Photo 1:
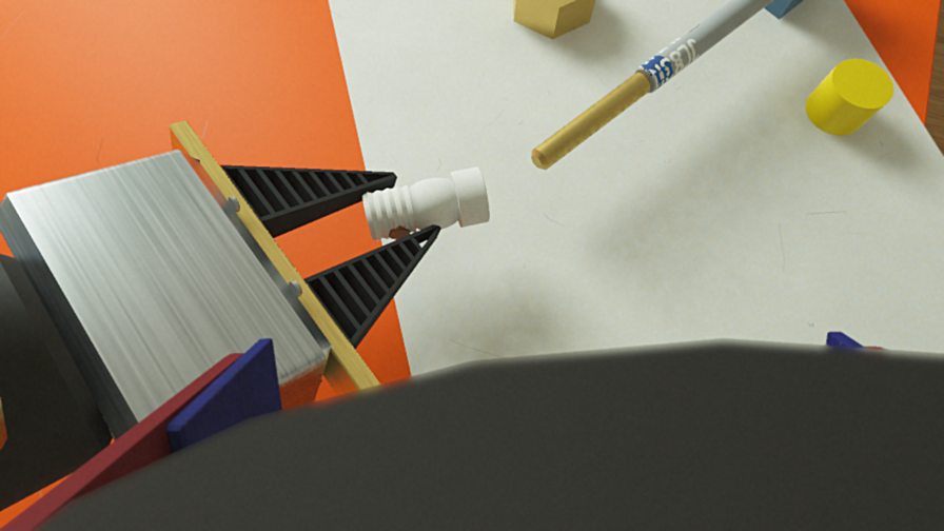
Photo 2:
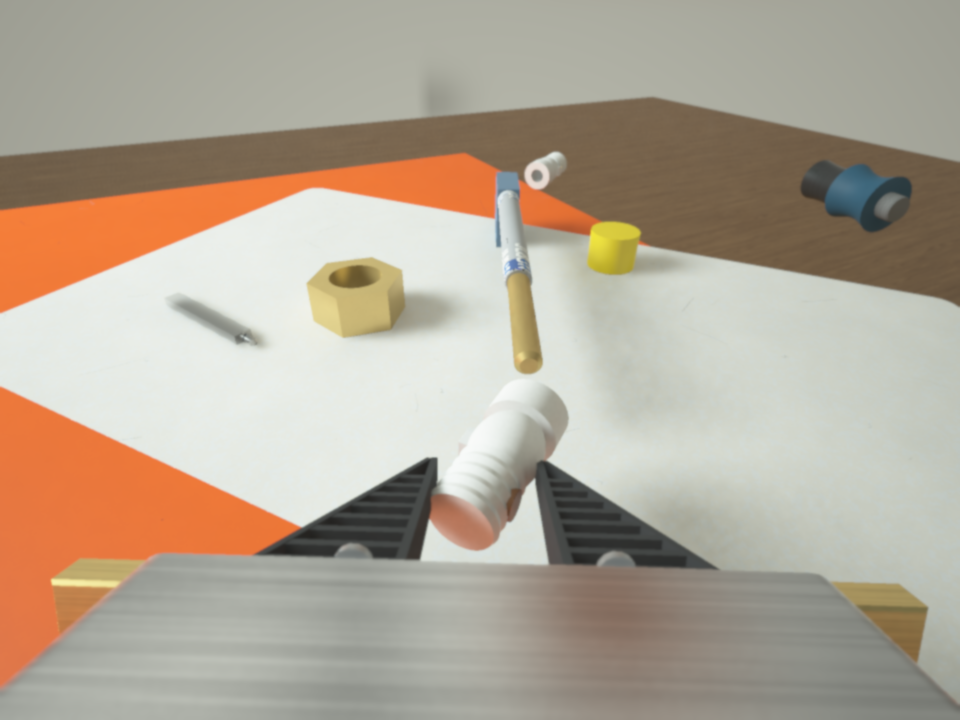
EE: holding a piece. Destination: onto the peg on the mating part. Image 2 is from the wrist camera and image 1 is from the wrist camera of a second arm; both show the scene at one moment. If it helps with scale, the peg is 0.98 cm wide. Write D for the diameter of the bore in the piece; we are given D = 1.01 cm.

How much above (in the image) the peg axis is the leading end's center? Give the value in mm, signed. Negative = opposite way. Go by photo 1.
2.3
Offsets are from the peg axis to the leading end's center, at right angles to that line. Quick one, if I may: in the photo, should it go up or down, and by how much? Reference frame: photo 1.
Down, 2.3 mm
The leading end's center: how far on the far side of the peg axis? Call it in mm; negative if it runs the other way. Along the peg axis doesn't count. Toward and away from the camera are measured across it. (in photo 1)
-3.4
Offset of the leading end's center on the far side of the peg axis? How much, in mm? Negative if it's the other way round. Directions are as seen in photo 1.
-3.4
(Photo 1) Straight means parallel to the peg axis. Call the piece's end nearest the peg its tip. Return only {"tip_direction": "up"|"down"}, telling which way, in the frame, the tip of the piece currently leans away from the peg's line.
{"tip_direction": "down"}
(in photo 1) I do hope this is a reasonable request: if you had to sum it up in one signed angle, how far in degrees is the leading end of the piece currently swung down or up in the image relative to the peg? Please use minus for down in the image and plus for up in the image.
-25°
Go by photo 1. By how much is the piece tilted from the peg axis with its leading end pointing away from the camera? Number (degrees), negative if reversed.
-9
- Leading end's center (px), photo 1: (483, 194)
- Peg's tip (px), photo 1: (536, 162)
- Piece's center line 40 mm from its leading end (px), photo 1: (377, 216)
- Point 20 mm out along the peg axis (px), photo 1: (498, 190)
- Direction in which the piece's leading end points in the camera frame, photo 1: [0.97, -0.21, 0.11]
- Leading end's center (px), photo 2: (533, 410)
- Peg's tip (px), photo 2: (528, 366)
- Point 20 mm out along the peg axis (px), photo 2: (533, 405)
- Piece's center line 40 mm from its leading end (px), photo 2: (466, 511)
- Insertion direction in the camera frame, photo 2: [0.00, -0.57, 0.82]
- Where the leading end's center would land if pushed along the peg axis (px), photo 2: (526, 355)
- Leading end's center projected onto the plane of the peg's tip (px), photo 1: (536, 155)
